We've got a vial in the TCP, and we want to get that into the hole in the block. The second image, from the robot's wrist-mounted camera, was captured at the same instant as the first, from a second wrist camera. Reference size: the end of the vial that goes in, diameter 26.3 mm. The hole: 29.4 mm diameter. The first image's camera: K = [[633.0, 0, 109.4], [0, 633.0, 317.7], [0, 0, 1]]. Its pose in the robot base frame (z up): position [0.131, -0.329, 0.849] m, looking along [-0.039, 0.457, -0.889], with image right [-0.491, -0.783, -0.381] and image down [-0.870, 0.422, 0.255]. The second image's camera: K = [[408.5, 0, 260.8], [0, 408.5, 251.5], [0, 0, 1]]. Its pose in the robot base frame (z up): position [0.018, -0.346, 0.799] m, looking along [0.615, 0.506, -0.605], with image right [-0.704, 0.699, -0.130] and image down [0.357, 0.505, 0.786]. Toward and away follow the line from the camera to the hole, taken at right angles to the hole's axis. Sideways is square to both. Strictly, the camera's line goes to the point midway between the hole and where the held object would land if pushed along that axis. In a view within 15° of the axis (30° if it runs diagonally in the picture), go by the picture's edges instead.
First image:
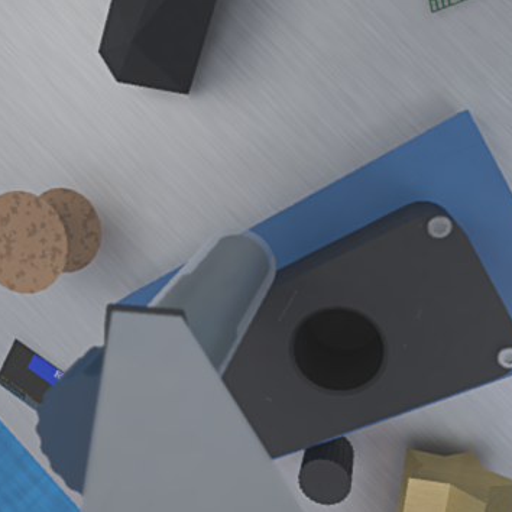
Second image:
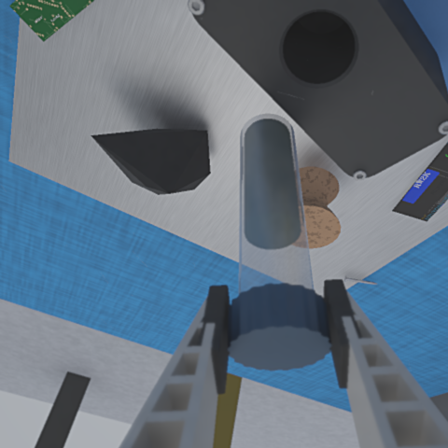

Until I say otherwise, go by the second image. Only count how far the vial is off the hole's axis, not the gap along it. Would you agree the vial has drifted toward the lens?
No
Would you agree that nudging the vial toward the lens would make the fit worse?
No
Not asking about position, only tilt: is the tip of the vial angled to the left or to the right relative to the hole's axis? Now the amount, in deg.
left, 9 degrees
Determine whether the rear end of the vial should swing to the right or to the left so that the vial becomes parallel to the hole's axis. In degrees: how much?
left, 9 degrees
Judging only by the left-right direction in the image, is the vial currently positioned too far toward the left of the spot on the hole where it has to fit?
Yes
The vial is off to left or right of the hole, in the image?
Left
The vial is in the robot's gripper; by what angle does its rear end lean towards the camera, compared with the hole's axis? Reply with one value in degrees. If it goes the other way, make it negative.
1
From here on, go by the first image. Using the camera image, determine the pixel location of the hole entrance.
[337, 351]
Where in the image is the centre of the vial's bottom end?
[237, 264]
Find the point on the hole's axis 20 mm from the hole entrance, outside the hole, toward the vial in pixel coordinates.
[333, 371]
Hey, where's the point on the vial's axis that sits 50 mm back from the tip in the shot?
[195, 323]
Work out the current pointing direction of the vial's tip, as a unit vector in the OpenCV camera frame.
[0.40, -0.40, 0.83]
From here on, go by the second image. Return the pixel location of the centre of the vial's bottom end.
[267, 136]
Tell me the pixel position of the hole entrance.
[318, 51]
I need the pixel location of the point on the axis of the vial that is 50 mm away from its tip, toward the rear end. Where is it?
[271, 211]
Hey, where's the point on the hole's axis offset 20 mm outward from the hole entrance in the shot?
[315, 77]
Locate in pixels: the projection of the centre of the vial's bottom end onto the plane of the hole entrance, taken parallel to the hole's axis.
[268, 131]
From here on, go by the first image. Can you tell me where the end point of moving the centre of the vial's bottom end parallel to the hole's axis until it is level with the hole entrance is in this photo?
[239, 262]
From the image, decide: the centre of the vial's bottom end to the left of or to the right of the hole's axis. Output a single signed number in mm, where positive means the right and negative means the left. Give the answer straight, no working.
-43.0
